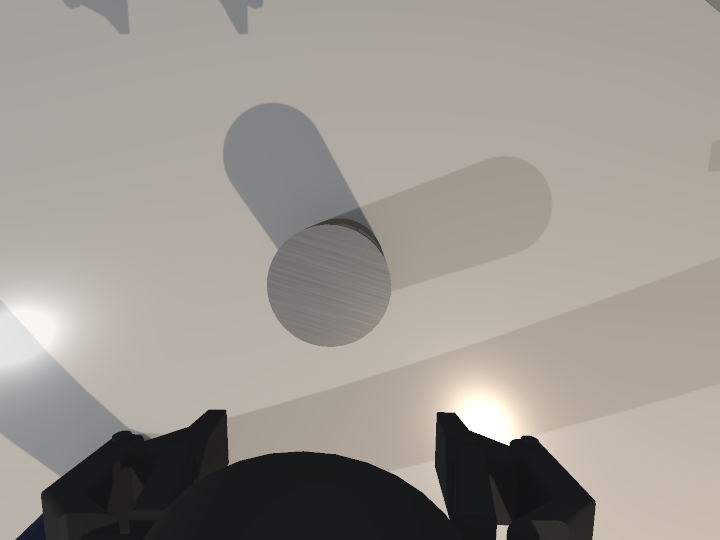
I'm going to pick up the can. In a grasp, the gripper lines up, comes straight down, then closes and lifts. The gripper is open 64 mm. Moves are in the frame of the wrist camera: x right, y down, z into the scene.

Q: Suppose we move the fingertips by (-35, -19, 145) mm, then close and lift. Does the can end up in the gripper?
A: No

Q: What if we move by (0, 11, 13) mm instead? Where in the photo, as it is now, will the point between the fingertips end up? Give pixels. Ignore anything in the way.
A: (333, 454)

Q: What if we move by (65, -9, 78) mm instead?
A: (473, 358)

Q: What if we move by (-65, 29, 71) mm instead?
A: (203, 441)

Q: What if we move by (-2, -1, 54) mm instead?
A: (335, 387)
